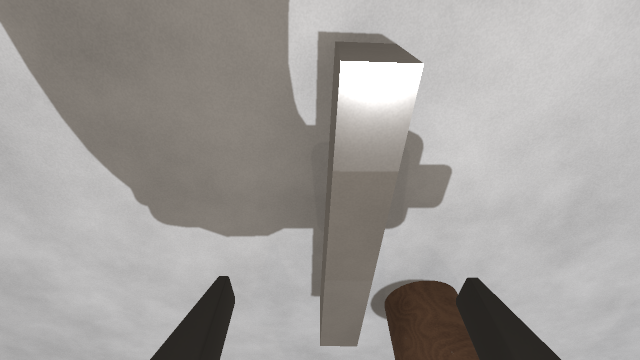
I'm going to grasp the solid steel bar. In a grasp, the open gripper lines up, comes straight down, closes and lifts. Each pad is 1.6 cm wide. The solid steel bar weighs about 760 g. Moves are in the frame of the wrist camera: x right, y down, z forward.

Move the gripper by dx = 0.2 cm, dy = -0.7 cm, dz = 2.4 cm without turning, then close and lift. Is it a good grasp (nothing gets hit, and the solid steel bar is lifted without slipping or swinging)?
Yes.

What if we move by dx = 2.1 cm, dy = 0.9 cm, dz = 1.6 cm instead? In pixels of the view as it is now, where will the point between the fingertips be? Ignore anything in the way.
(395, 293)

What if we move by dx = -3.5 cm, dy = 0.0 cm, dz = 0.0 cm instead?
(244, 288)
